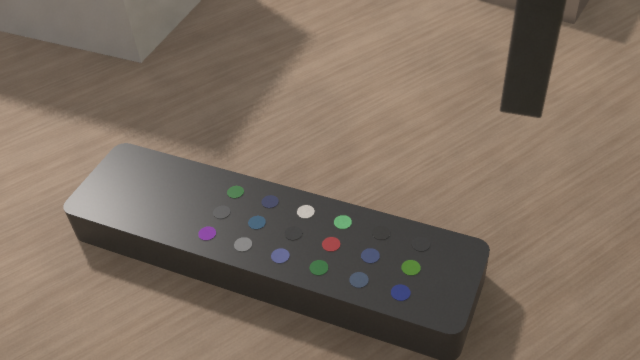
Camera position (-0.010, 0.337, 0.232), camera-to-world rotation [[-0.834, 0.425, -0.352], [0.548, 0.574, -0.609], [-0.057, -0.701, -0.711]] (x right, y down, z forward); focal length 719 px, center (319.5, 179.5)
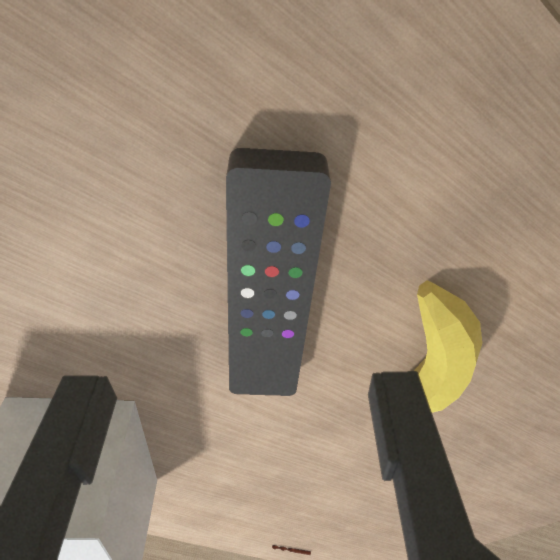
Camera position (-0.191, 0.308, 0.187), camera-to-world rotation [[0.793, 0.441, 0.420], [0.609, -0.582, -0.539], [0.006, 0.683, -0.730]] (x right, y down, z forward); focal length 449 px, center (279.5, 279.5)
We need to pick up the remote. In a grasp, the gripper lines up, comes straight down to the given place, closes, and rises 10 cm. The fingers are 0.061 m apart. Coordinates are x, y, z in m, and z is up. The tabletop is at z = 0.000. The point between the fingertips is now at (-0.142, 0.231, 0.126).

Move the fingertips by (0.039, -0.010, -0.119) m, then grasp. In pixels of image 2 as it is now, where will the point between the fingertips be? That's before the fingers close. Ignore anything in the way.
(310, 210)

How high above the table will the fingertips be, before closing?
0.007 m

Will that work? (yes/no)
no

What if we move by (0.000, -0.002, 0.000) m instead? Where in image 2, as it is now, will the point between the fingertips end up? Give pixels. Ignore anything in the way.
(237, 387)

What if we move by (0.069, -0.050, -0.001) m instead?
(321, 508)

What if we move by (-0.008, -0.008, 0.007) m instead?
(189, 416)

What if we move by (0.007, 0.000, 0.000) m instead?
(265, 394)
